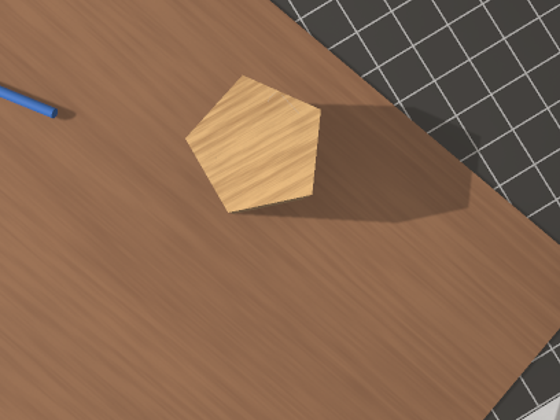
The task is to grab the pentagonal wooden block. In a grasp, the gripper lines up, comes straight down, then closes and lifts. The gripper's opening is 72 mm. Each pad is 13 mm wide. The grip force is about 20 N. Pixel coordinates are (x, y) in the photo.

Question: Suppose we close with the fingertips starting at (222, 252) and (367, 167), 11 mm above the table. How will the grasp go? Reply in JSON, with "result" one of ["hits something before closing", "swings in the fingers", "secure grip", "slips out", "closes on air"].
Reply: {"result": "slips out"}
